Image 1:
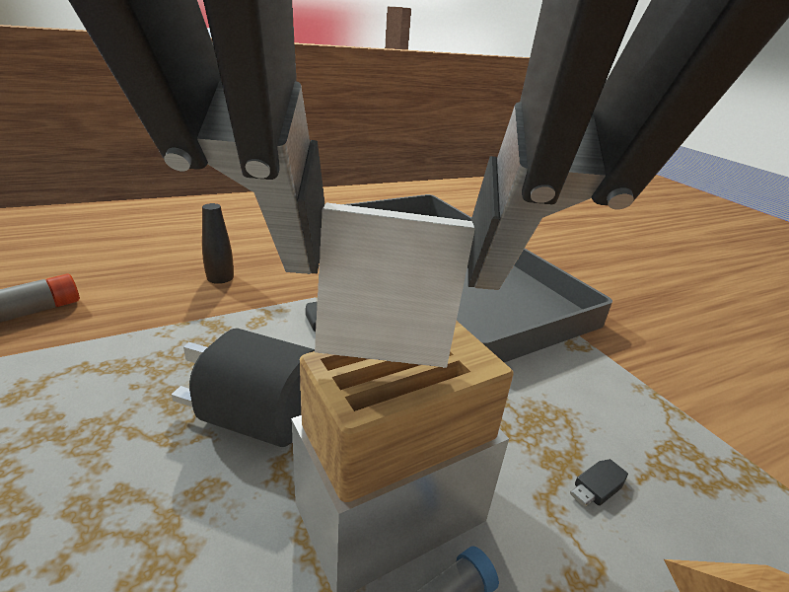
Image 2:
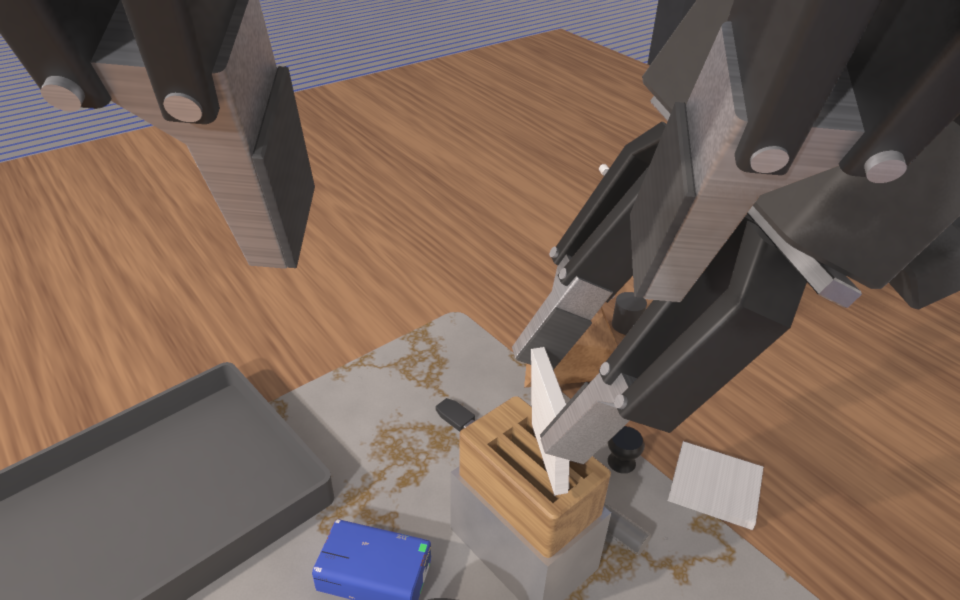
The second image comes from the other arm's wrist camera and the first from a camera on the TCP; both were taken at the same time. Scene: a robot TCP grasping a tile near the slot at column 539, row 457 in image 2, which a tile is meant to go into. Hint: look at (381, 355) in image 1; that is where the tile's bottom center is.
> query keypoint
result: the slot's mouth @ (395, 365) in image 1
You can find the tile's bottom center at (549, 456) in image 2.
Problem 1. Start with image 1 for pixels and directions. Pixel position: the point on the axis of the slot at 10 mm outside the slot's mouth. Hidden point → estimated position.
(398, 339)
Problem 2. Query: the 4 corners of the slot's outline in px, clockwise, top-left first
(331, 376), (442, 344), (453, 354), (340, 390)
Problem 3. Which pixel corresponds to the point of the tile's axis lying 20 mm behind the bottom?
(388, 297)
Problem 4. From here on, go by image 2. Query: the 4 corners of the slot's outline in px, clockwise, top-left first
(502, 433), (512, 426), (579, 482), (568, 491)
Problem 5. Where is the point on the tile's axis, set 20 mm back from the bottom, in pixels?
(549, 424)
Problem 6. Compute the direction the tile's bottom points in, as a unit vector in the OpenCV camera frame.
[0.05, 0.80, 0.60]
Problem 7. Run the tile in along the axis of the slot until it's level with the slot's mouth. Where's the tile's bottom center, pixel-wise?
(548, 465)
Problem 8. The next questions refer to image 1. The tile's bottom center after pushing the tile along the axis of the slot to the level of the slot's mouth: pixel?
(380, 369)
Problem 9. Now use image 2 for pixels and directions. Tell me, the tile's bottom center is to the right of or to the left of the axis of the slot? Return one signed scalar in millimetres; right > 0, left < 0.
4
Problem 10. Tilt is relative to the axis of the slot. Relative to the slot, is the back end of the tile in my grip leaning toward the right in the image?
No
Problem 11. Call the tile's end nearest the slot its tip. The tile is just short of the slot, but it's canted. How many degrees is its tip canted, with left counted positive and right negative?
-4.5°
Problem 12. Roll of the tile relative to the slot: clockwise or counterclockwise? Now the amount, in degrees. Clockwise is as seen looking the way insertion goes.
31.4° clockwise
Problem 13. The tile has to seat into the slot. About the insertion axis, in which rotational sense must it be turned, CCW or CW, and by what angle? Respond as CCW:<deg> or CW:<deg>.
CCW:31.4
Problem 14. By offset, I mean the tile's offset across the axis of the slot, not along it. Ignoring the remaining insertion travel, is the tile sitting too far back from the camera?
No.
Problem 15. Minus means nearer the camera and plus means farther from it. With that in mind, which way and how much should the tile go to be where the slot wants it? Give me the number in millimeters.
+4 mm
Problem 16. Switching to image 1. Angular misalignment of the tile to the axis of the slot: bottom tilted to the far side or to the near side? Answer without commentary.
near side
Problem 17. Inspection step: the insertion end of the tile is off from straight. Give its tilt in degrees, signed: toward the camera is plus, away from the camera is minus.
4.0°
